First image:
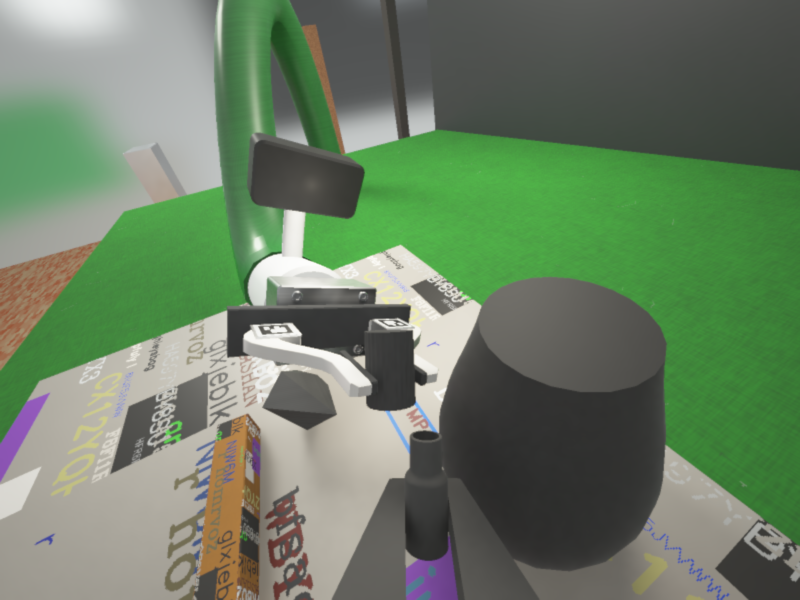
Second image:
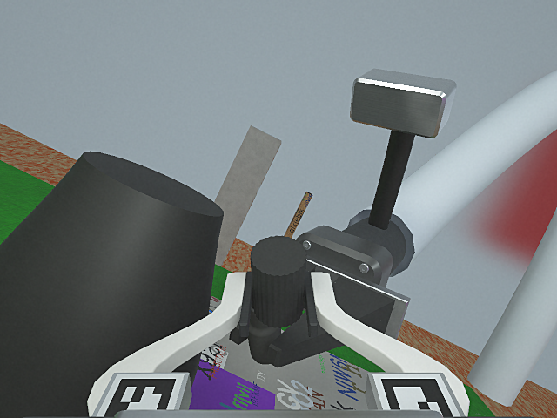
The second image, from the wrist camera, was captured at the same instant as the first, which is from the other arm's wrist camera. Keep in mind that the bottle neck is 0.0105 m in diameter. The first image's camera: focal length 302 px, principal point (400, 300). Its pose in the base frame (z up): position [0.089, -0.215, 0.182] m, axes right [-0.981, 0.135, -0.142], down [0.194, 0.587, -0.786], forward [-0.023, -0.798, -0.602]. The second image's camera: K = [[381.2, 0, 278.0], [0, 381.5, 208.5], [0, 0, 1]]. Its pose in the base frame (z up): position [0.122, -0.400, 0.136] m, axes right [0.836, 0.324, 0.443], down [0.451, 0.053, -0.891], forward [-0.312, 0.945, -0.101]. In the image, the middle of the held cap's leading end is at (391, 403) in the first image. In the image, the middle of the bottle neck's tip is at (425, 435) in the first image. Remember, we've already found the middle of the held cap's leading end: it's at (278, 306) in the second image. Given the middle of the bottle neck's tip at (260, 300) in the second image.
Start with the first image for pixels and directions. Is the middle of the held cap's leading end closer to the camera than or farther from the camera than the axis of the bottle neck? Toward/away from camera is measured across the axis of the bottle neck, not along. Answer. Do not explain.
Farther
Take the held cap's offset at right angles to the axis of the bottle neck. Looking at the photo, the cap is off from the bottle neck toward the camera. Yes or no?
No
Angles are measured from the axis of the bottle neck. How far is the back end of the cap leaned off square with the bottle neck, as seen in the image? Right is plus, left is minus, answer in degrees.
-2°
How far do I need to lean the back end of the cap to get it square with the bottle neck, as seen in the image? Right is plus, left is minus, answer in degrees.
2°
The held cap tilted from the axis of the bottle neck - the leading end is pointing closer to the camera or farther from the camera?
Farther
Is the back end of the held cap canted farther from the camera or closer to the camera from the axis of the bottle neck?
Closer
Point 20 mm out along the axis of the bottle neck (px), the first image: (425, 372)
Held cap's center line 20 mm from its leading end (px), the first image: (389, 344)
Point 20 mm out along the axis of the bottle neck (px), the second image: (255, 264)
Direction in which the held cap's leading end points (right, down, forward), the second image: [0.00, 0.79, 0.62]
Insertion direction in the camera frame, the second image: [0.05, 0.78, 0.63]
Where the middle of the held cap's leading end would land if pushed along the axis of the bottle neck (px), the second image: (279, 322)
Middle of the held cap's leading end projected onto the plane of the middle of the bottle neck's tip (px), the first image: (391, 431)
